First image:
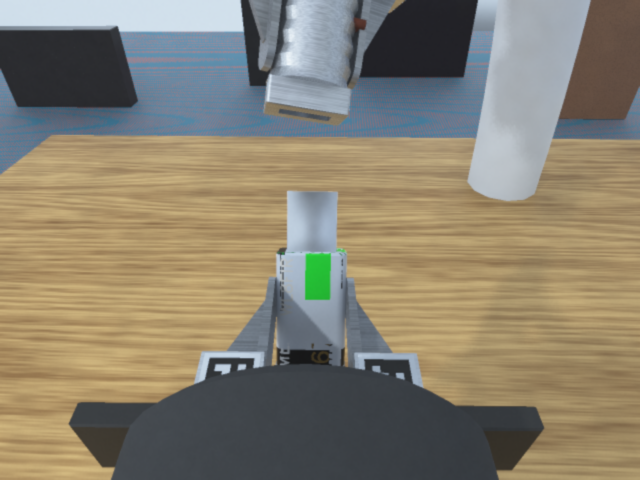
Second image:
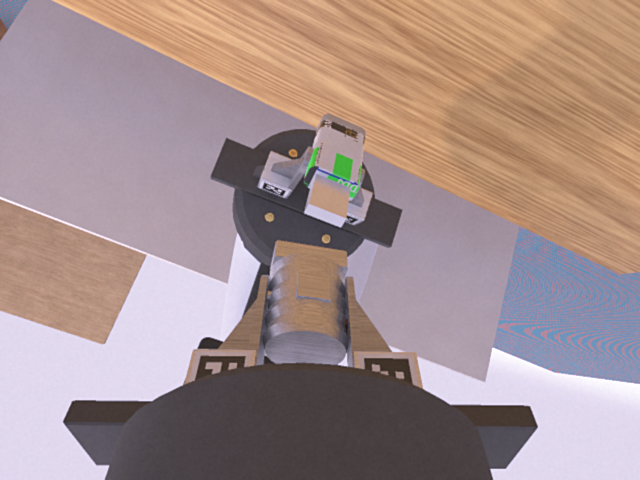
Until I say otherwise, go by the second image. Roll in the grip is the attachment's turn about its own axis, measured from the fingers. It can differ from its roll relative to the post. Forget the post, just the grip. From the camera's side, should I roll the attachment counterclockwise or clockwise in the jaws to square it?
counterclockwise
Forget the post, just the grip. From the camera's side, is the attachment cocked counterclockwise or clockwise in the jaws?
clockwise
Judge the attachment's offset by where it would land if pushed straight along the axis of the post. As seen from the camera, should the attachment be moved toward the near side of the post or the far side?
near
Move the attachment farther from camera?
No
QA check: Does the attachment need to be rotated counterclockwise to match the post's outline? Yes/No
No
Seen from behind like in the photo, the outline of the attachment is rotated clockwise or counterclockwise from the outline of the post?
counterclockwise
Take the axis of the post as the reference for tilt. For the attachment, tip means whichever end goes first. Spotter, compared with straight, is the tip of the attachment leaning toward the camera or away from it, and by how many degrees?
Away from the camera, 5.1°
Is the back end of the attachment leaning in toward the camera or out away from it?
toward
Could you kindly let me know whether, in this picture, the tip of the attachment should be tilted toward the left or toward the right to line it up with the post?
The tip should be tilted toward the right.
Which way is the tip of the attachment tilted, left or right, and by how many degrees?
Left, 7.2 degrees
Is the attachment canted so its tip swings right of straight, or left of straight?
Left
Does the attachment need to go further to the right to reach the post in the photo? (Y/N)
Y
